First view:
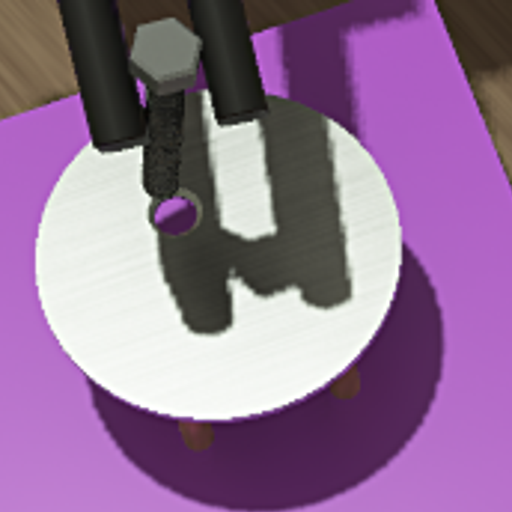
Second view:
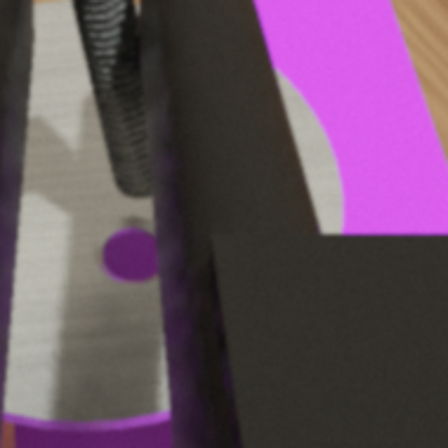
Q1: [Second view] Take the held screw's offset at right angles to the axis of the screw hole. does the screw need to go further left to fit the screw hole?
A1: yes
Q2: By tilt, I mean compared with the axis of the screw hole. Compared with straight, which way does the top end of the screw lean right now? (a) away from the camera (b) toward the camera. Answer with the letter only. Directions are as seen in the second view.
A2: a
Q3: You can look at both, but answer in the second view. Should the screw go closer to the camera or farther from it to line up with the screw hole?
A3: Closer
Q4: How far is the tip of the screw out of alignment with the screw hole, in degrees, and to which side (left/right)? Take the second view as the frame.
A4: 9 degrees, right
